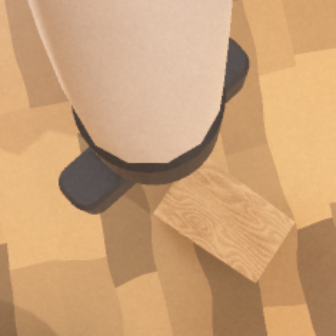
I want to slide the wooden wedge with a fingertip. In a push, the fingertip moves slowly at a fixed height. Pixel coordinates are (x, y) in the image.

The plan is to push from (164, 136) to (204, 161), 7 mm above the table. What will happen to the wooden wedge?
It slides, and turns clockwise by about 10° (seen from above).
